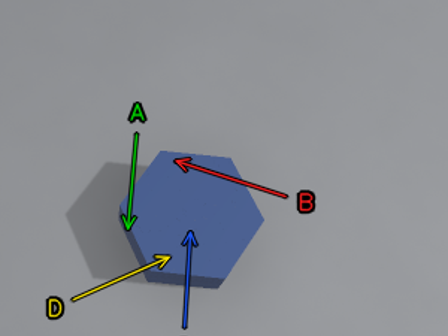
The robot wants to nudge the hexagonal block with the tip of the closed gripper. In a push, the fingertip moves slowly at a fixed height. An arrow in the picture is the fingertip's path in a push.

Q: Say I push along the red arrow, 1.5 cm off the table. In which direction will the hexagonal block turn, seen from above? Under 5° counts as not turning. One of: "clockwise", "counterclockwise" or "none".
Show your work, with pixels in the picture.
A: The push goes from (286, 196) to (176, 161).
In the picture, it goes mostly left.
The center of mass is at (188, 219).
The push's line passes above the center of mass.
Pushing left, above the center of mass, turns it counterclockwise.
Answer: counterclockwise
